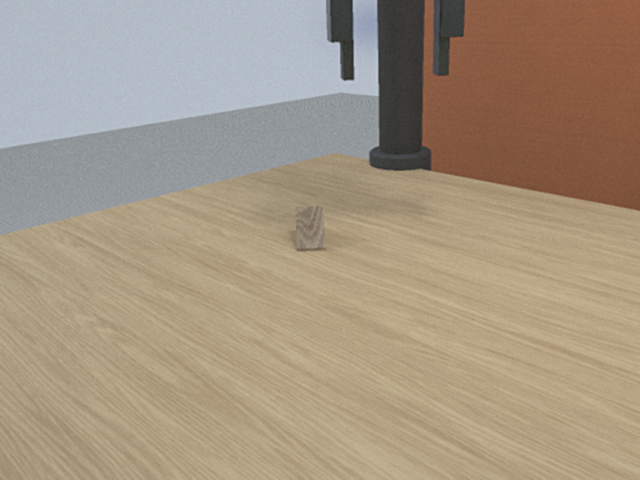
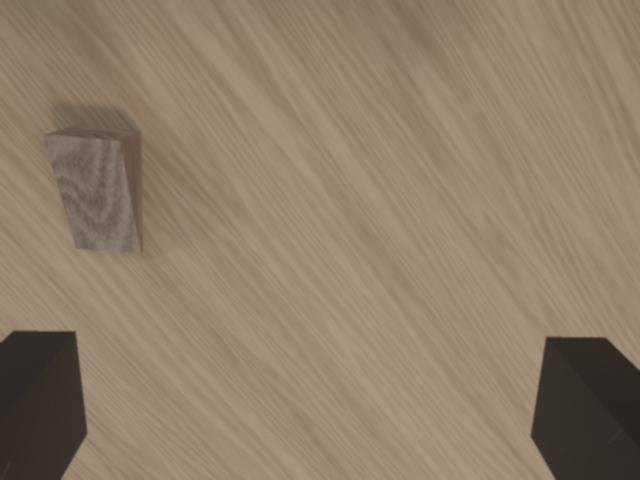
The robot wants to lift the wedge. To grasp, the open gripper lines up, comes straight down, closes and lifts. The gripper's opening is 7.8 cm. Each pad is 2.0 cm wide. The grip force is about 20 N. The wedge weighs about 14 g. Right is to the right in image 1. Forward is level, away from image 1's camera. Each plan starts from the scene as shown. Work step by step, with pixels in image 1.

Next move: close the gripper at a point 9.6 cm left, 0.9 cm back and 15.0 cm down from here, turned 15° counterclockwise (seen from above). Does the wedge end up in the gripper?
Open fingertips: [261, 241] and [334, 229]
Their height above the table: 0.6 cm
Way in: clear.
The fingers overlap it by 2.2 cm from their tips.
Width at the pads: 2.9 cm
Once gripped, the pads press on it head-on.
Weight: about 14 g
Center of mass: [310, 229], 0.2 cm horizontally from the middle of where it's gripped
The pads can hold that.
Answer: Yes

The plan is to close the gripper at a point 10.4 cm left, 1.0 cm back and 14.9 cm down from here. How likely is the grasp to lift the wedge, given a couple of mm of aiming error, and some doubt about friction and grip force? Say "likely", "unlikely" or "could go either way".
Open fingertips: [251, 237] and [329, 232]
Their height above the table: 0.7 cm
Way in: clear.
The fingers overlap it by 1.7 cm from their tips.
Width at the pads: 2.7 cm
Once gripped, the pads press on it head-on.
Weight: about 14 g
Center of mass: [310, 229], 0.3 cm horizontally from the middle of where it's gripped
The pads can hold that.
Answer: likely
